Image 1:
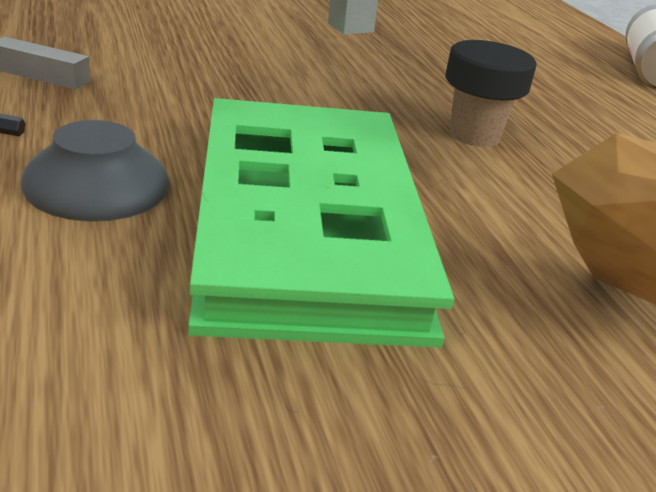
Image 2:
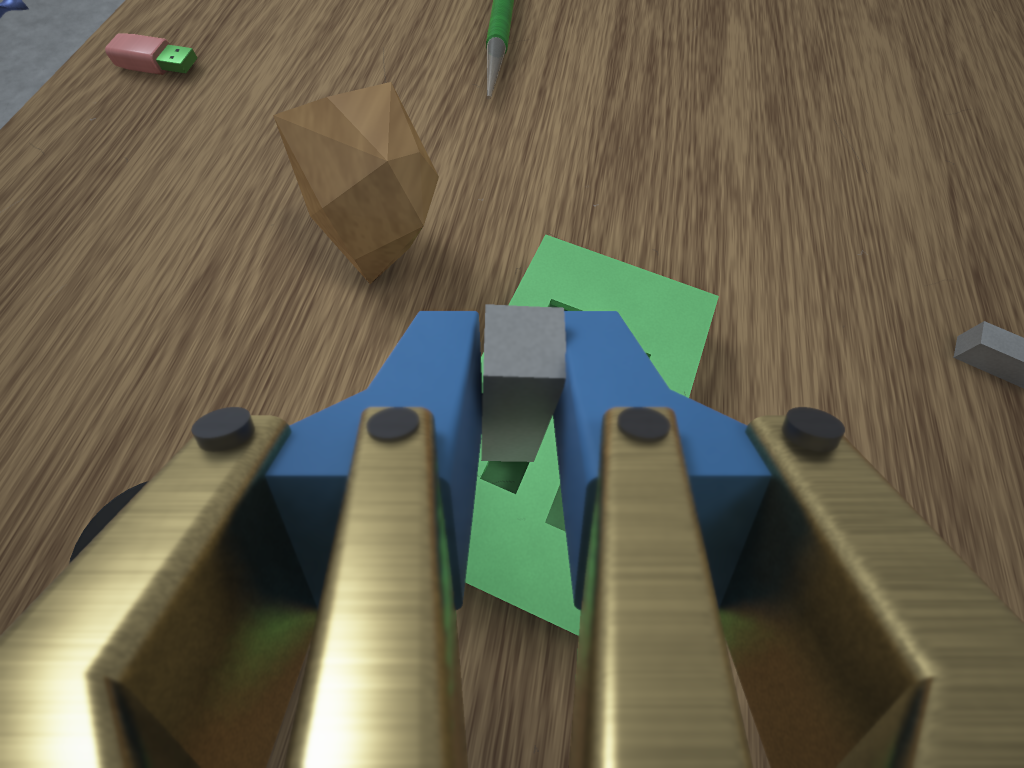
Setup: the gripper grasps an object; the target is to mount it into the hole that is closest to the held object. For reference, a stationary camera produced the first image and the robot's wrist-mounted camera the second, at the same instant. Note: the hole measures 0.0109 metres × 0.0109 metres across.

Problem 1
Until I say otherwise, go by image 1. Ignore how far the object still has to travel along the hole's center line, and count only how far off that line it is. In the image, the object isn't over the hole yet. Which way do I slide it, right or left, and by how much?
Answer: Right, 1.5 mm

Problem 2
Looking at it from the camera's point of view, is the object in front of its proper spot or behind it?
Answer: behind

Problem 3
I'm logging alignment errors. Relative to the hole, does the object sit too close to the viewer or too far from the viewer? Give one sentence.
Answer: It sits too far from the viewer.

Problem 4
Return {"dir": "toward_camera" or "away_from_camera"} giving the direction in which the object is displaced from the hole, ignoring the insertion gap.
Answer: {"dir": "away_from_camera"}
